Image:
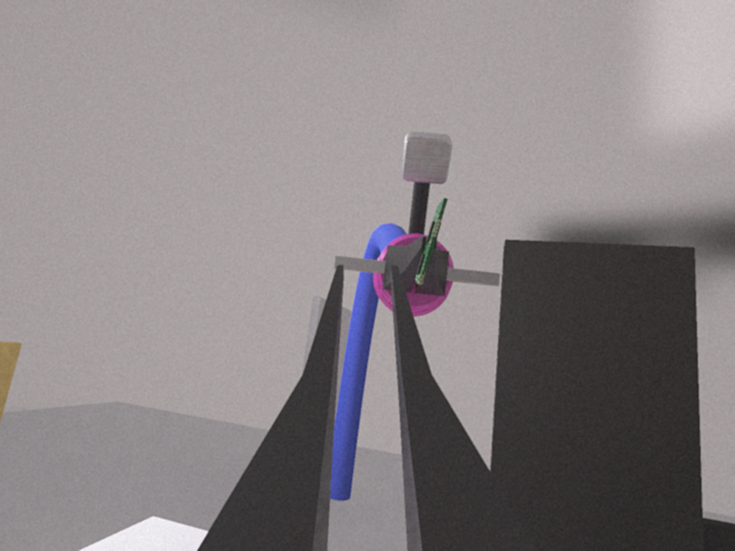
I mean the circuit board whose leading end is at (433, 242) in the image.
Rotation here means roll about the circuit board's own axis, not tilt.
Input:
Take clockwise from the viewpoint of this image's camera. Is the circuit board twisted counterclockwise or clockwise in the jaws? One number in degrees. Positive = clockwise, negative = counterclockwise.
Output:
10
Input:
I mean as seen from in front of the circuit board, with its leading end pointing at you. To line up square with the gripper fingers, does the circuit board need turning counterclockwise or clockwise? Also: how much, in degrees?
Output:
Counterclockwise, 10 deg
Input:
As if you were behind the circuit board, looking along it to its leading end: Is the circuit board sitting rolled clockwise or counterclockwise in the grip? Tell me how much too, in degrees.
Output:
Counterclockwise, 10 deg
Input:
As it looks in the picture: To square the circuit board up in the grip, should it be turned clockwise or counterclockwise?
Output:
Counterclockwise
